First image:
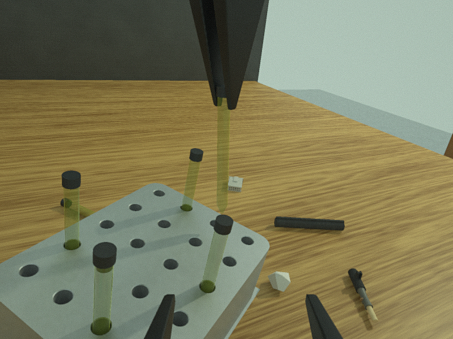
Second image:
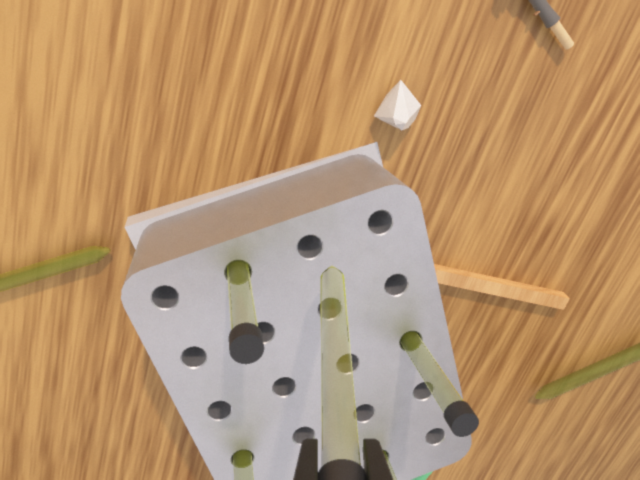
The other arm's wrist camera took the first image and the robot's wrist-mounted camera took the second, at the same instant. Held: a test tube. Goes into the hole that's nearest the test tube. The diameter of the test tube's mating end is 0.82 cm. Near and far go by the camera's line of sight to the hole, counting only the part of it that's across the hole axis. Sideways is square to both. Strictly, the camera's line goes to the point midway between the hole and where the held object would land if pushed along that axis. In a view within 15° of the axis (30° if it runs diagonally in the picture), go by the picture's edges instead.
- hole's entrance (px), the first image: (215, 223)
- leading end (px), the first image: (221, 212)
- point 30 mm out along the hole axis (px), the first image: (223, 191)
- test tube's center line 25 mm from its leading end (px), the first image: (222, 182)
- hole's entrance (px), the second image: (309, 247)
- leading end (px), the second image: (331, 268)
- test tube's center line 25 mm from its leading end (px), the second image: (333, 307)
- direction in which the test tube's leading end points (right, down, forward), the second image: [0.00, -0.44, 0.90]
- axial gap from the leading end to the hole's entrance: 1.48 cm
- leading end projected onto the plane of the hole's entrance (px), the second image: (323, 252)
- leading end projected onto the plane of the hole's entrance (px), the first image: (218, 228)
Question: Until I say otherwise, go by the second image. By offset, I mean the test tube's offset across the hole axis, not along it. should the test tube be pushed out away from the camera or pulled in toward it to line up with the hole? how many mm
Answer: pulled in toward the camera, 4.3 mm
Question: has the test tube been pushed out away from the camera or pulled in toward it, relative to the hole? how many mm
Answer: pushed out away from the camera, 4.3 mm
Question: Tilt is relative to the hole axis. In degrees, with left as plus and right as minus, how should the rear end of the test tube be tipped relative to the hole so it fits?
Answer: -11.7°
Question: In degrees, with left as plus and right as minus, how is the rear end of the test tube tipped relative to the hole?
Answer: +11.7°
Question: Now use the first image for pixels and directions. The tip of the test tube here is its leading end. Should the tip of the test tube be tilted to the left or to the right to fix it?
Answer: The tip should be tilted to the left.
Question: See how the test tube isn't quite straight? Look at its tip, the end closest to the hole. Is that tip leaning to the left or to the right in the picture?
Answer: Right
